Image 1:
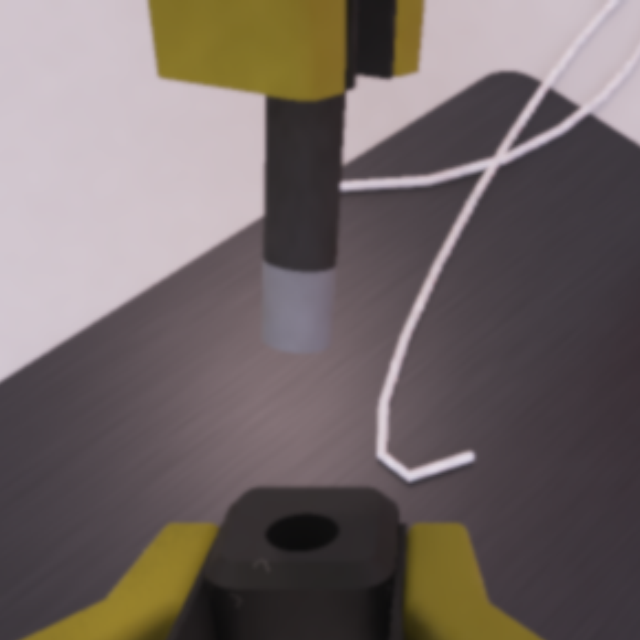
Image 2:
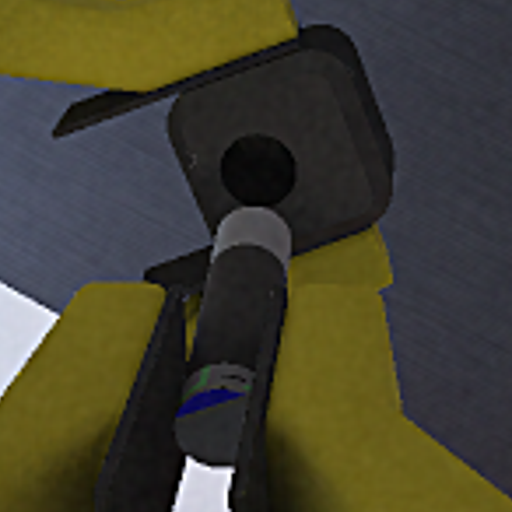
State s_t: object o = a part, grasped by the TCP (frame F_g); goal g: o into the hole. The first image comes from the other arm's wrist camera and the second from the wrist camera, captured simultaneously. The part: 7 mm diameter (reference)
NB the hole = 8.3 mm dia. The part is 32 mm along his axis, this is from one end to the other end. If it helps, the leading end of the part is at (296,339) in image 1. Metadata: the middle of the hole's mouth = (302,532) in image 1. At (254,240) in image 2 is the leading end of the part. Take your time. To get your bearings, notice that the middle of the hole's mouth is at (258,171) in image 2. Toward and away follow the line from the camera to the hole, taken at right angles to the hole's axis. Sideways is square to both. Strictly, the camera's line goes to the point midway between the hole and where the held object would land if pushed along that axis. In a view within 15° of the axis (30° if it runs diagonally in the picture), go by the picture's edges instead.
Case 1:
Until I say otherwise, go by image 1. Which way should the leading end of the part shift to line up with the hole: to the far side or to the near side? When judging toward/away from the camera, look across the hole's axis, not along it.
near side
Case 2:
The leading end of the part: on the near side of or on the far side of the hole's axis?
far side
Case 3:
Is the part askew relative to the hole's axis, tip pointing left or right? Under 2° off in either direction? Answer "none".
left
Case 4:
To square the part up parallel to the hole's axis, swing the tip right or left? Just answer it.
right
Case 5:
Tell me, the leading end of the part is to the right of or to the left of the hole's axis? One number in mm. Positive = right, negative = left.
1.2
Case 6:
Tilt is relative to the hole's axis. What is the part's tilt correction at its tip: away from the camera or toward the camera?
The tip needs 2° toward the camera.
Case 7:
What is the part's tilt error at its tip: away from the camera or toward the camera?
The tip is off by 2° away from the camera.
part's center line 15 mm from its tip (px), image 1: (302,182)
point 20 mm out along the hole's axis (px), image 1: (286,361)
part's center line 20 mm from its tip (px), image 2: (235,347)
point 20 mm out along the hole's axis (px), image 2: (236,230)
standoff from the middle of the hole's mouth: 21.7 mm
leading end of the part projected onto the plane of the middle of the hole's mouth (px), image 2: (275,174)
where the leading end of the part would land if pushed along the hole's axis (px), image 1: (312,524)
